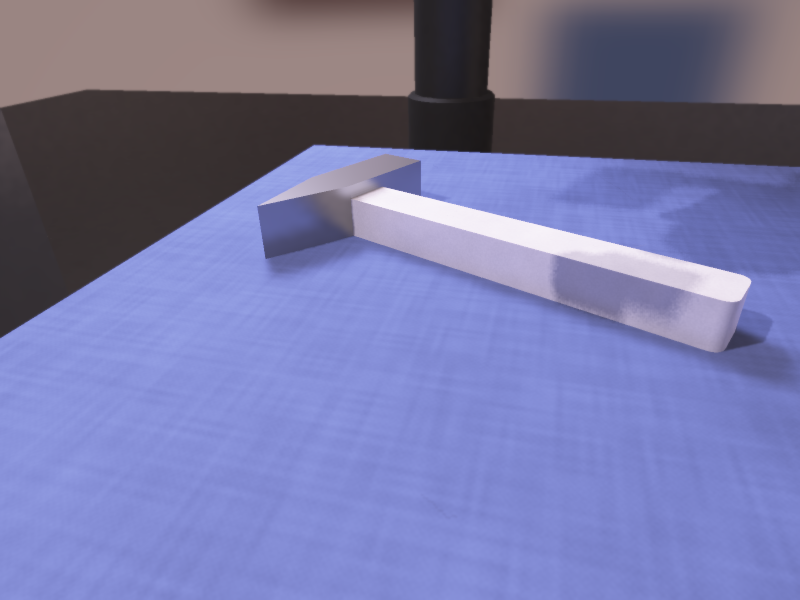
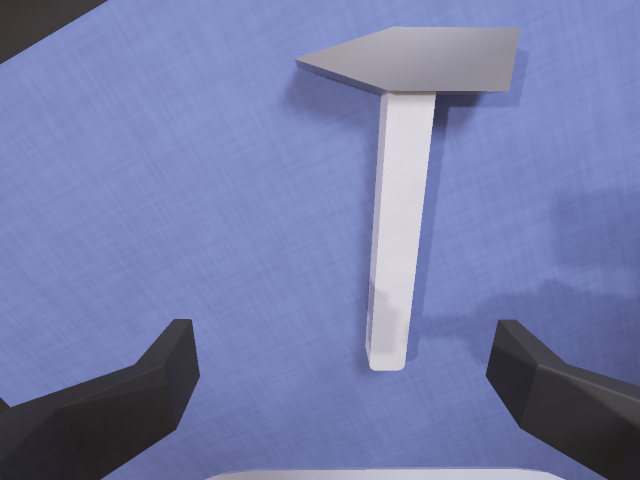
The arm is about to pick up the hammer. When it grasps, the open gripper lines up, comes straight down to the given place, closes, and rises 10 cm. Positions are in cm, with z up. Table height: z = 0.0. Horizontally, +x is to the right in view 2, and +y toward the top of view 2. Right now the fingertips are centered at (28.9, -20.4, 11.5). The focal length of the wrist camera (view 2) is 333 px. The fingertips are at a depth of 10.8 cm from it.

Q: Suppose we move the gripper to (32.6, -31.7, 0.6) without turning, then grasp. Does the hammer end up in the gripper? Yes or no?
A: No

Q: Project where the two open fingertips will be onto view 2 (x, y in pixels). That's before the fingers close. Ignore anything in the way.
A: (313, 376) and (440, 376)

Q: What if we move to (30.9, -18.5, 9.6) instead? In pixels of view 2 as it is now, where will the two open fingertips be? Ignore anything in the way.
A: (261, 269) and (527, 270)
